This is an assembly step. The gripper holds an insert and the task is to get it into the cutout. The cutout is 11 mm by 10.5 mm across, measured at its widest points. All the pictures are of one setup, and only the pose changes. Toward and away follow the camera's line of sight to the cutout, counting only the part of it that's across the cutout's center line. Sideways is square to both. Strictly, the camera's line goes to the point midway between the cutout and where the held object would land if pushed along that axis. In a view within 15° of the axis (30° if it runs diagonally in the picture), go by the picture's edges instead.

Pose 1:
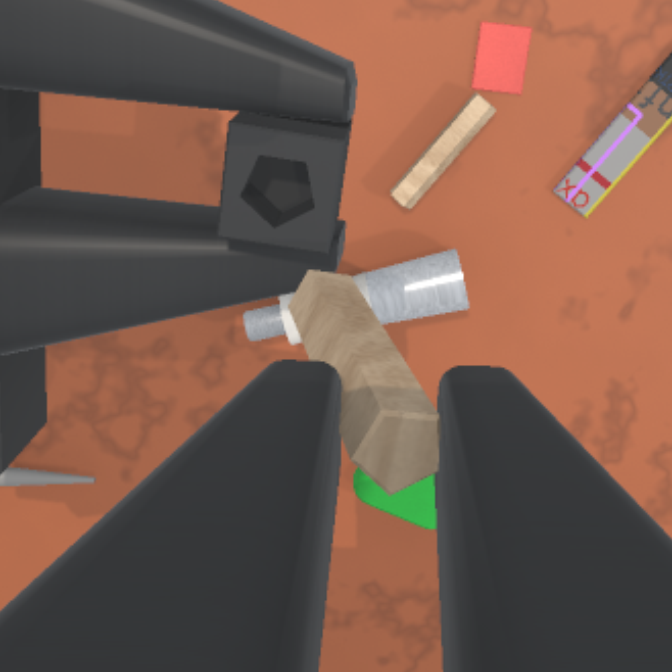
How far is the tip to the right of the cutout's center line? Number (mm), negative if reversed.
11
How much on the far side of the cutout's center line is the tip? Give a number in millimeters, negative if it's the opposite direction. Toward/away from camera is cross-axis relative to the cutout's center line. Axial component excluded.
9
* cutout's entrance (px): (278, 190)
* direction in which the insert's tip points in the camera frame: [-0.24, -0.32, 0.92]

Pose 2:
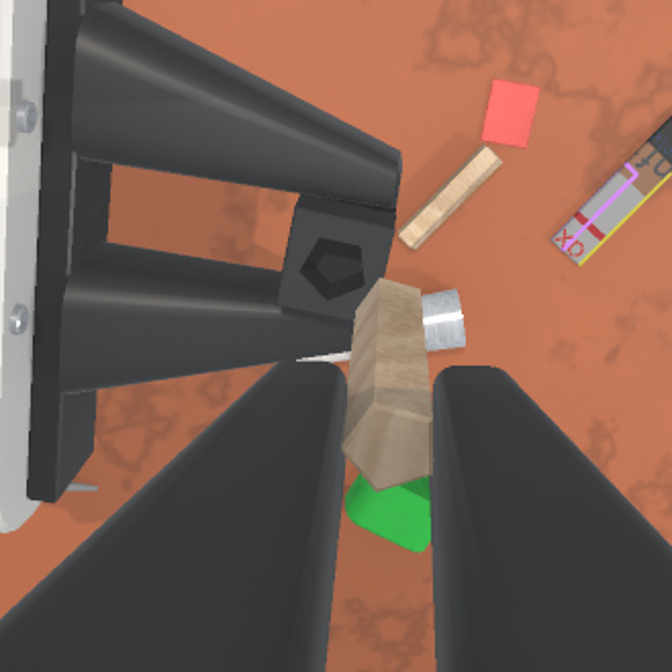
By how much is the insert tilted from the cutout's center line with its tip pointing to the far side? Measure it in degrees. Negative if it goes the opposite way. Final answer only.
2.1
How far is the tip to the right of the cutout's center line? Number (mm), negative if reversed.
9
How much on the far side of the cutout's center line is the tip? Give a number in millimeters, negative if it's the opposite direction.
-3
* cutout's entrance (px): (334, 268)
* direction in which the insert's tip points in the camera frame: [0.00, -0.28, 0.96]

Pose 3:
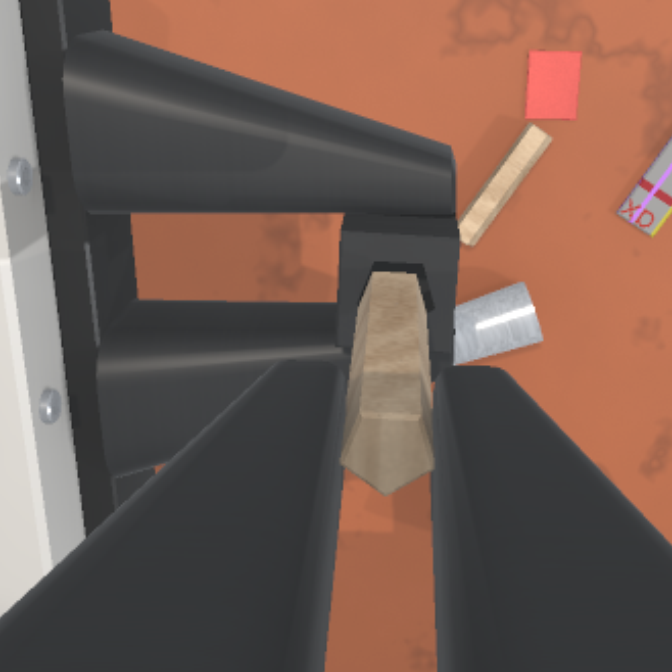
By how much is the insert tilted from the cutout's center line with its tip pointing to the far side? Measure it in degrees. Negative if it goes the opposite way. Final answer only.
0.0
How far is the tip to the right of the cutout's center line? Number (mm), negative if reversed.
-1
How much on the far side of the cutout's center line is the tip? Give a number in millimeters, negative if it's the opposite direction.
0
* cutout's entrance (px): (396, 294)
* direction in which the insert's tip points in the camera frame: [0.01, -0.32, 0.95]

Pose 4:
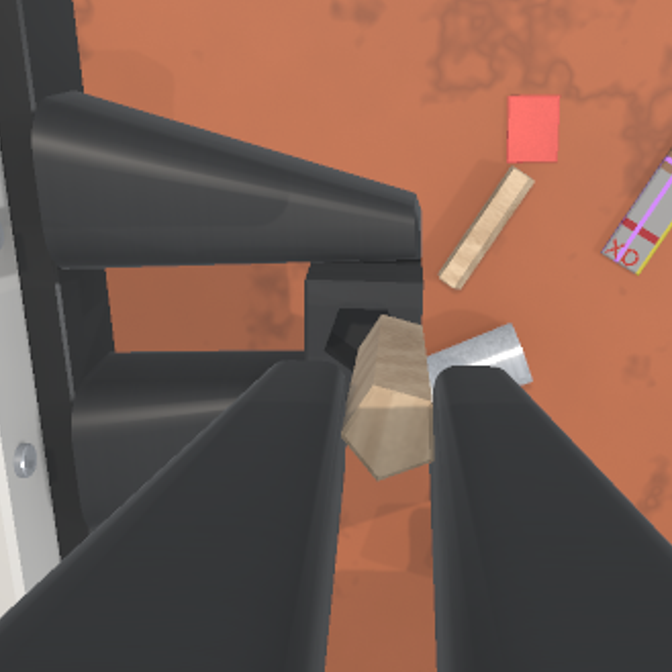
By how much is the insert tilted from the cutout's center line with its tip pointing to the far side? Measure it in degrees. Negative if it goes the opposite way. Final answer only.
8.7
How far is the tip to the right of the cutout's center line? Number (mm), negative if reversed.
4
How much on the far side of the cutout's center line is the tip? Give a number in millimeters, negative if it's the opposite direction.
0
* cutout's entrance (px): (362, 340)
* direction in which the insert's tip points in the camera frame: [0.01, -0.13, 0.99]

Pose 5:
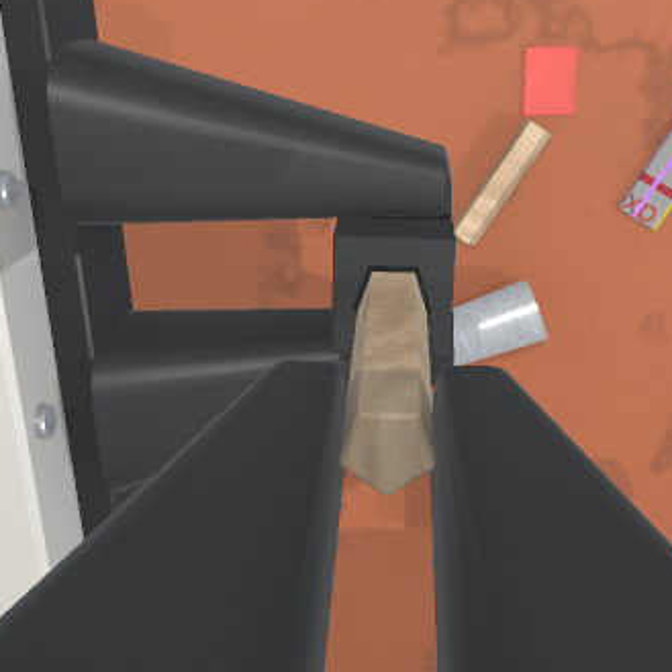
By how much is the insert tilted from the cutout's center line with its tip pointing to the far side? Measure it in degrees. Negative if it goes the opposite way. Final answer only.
0.0
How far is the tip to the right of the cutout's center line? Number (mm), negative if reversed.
0
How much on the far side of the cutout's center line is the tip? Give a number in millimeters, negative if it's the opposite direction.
0
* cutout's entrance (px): (392, 298)
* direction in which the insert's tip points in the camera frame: [0.01, -0.32, 0.95]
